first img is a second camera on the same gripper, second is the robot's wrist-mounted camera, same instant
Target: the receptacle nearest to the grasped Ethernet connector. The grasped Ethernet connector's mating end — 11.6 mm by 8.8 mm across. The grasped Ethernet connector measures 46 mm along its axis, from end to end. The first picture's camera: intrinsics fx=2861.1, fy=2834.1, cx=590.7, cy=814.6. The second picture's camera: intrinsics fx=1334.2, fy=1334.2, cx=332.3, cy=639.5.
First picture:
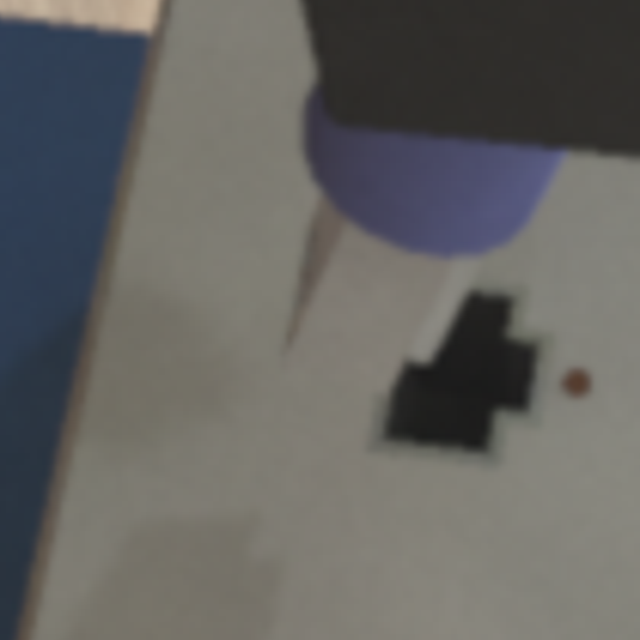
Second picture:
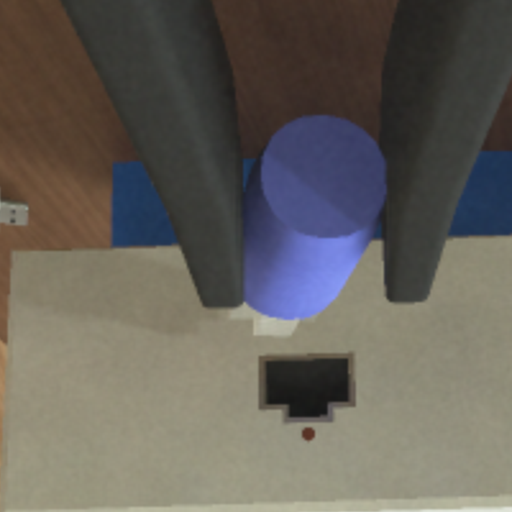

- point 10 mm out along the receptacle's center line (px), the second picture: (305, 344)
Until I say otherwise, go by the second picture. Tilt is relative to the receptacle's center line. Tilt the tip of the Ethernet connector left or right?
Right
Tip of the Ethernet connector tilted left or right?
Left
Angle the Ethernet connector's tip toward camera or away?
toward
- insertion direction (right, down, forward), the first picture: [-0.02, 0.34, 0.94]
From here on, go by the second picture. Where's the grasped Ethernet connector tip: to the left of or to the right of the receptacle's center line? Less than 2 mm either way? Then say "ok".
left
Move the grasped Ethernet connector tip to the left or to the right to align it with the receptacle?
right
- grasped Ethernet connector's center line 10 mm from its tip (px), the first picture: (393, 210)
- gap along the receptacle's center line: 14 mm
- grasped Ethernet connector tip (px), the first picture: (346, 308)
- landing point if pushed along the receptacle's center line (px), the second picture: (276, 349)
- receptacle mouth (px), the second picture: (306, 381)
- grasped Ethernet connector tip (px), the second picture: (271, 296)
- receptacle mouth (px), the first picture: (449, 367)
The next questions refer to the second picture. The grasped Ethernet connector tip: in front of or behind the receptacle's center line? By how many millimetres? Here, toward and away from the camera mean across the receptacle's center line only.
behind, 6 mm
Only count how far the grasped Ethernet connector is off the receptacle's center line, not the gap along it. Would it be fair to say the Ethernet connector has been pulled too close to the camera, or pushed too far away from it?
pushed
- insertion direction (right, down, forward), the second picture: [0.01, 0.32, 0.95]
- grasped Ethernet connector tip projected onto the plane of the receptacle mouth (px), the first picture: (358, 414)
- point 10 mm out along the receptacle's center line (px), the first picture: (445, 290)
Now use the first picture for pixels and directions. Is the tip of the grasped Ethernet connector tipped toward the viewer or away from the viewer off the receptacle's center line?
toward
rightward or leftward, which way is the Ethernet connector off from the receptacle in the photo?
leftward
